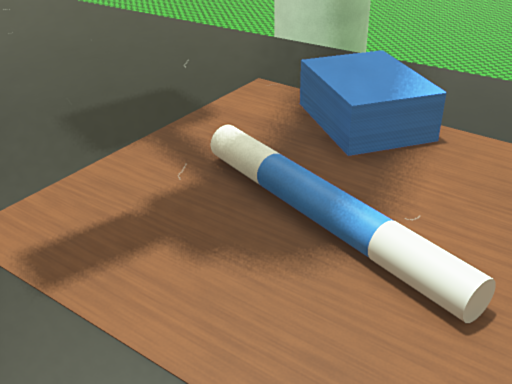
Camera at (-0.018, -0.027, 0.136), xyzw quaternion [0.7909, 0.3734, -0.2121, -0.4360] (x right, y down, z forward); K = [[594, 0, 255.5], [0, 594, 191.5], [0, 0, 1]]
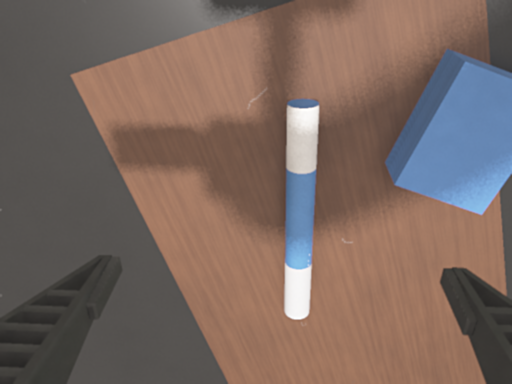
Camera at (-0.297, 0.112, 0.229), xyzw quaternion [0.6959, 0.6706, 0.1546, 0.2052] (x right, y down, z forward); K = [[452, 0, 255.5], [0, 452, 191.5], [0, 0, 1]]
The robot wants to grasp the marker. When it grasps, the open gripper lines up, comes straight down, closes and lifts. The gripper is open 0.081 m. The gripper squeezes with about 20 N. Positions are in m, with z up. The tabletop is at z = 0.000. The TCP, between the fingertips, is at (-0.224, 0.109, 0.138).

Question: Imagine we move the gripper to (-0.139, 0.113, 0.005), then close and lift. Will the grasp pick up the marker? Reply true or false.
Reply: true
